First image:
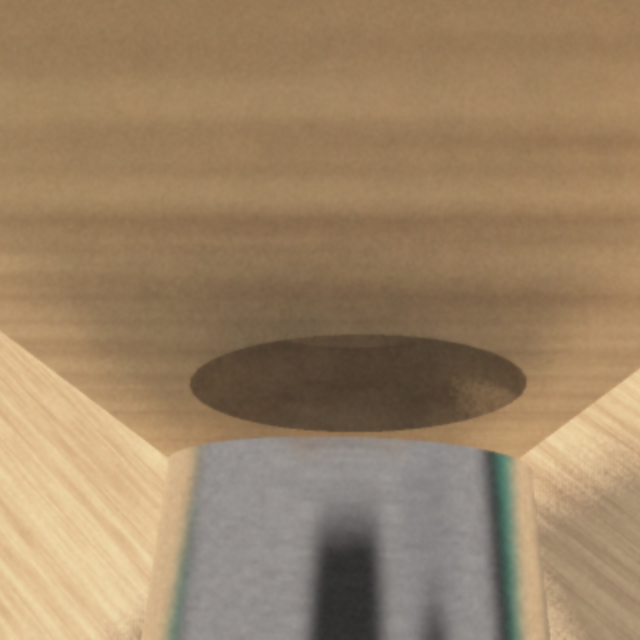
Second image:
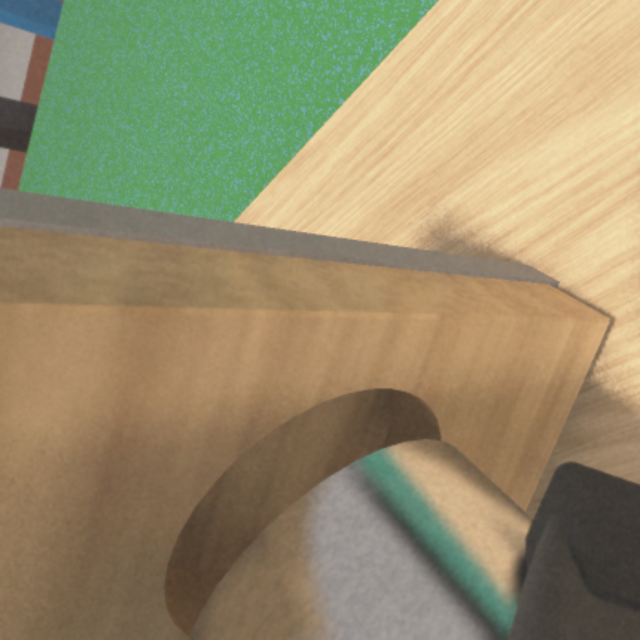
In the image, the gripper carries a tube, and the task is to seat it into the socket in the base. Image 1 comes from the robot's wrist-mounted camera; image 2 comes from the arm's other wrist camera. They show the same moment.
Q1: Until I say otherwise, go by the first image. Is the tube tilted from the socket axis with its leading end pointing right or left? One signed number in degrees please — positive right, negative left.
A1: 2

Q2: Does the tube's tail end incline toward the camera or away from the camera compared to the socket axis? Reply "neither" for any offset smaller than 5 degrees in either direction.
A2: neither

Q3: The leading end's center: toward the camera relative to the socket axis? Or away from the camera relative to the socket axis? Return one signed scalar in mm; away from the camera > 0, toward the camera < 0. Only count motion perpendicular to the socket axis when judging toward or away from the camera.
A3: -1.2

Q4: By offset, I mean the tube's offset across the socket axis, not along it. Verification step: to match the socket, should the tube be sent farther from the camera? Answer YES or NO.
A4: YES
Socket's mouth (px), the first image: [357, 394]
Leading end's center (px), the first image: [348, 472]
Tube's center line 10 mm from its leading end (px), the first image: [346, 576]
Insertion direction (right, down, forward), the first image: [0.00, -0.88, 0.48]
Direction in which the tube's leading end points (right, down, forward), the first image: [0.03, -0.88, 0.46]
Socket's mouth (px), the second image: [326, 515]
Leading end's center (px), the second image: [352, 572]
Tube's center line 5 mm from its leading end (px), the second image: [376, 603]
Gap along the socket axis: 8.8 mm
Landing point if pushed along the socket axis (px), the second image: [316, 524]
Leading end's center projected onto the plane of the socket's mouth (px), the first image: [348, 392]

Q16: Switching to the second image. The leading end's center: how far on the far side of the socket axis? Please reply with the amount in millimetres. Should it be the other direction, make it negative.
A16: 0.1
